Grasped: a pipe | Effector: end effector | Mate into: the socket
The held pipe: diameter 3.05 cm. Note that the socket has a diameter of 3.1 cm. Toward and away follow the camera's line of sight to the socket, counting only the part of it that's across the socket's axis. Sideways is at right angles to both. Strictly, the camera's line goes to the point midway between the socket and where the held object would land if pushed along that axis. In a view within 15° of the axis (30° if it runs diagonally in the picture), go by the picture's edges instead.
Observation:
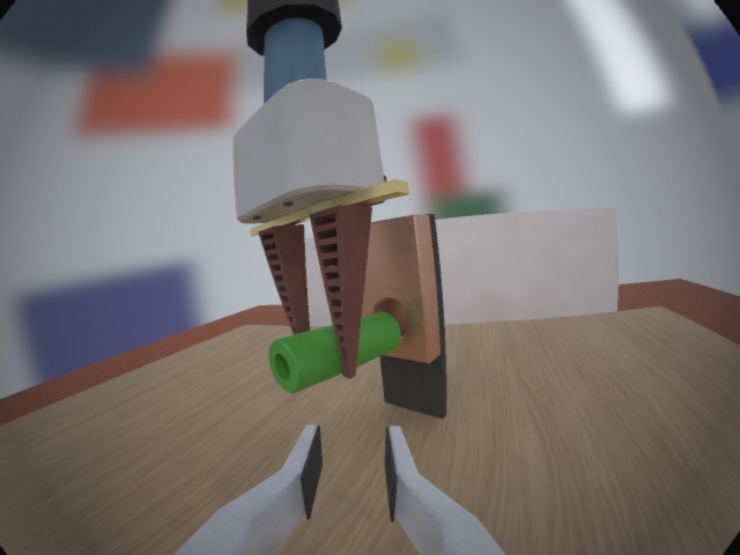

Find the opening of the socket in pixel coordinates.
(390, 319)

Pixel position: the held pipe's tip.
(383, 331)

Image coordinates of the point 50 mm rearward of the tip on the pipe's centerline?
(332, 350)

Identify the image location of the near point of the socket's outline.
(405, 312)

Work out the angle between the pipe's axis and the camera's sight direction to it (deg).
41 deg

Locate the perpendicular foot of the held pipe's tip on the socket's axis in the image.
(382, 322)

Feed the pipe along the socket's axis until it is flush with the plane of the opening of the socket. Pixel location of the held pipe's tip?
(391, 328)

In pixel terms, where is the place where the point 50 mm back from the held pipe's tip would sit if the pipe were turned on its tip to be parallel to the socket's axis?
(333, 355)

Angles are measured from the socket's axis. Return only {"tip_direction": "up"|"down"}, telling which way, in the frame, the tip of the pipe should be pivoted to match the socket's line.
{"tip_direction": "up"}

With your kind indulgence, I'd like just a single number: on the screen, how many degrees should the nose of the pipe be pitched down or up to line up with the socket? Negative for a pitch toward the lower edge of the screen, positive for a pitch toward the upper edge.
+4°
